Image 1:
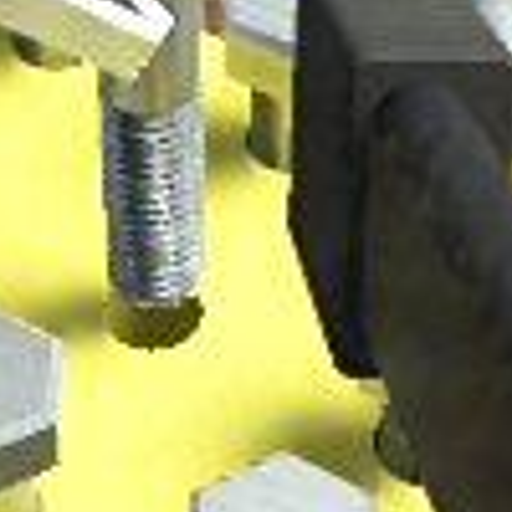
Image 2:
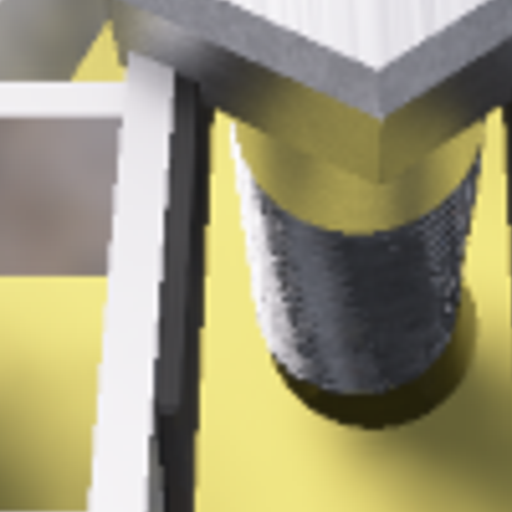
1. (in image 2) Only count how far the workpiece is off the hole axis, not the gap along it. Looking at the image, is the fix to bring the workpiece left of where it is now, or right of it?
The fix is to bring it right.

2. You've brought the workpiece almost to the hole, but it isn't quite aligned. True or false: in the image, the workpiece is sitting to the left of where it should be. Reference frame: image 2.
True

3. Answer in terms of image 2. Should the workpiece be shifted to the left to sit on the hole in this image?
No
